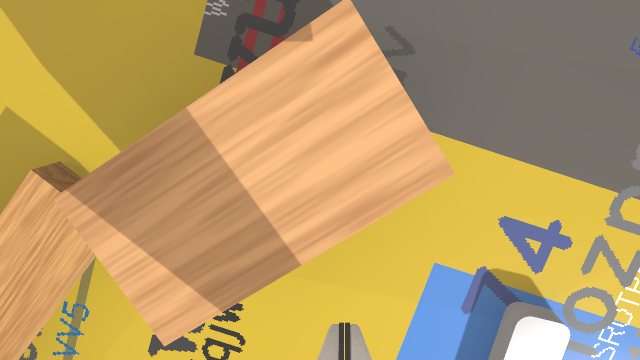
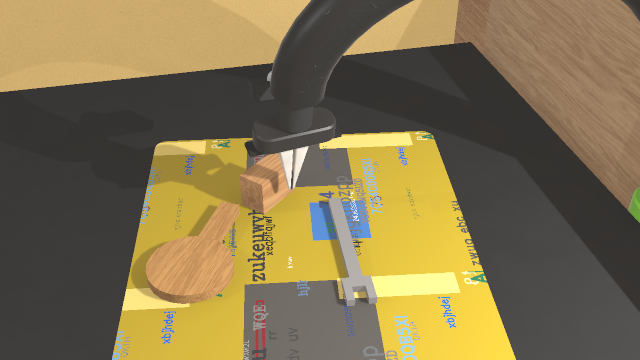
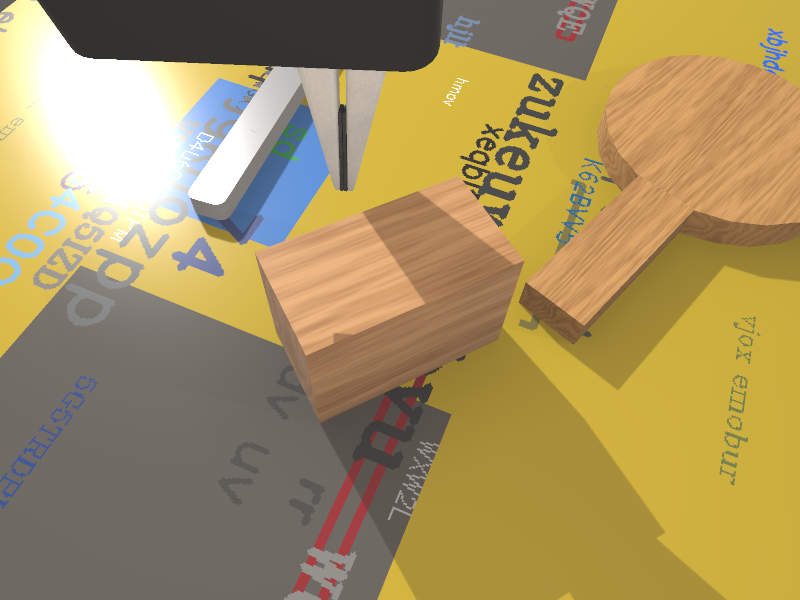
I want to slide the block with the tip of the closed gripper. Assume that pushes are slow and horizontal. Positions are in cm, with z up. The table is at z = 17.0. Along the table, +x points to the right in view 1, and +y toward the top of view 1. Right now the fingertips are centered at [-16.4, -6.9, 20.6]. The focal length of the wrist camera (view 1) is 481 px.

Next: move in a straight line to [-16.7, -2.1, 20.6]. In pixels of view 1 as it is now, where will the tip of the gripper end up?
[331, 132]

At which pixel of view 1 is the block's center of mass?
[267, 165]

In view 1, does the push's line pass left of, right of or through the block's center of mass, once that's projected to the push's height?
Right of it

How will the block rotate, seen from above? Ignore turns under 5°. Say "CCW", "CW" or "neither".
CCW

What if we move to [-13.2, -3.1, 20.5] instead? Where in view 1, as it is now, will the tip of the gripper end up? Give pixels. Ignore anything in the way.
[488, 178]

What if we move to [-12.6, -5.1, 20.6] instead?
[510, 264]
